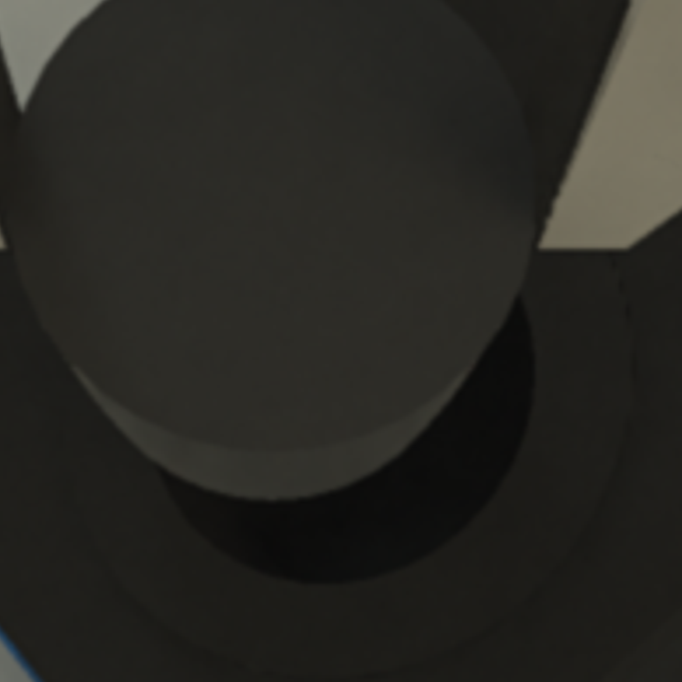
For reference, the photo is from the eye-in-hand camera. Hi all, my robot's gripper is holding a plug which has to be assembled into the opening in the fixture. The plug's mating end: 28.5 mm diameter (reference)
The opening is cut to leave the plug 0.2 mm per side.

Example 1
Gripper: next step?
Swing the plug's rear end 18° to the left, pivoting on its leading end. Move the plug 2 mm to the right and 3 mm toward the bottom of the picture. Then slide it straight in.
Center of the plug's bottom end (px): [272, 309]
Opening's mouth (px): [334, 384]
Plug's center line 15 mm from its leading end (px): [272, 236]
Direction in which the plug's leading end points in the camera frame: [0.00, 0.13, 0.99]
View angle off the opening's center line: 22°
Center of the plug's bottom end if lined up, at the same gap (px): [296, 349]
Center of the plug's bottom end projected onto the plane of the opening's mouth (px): [311, 346]
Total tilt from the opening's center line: 18°
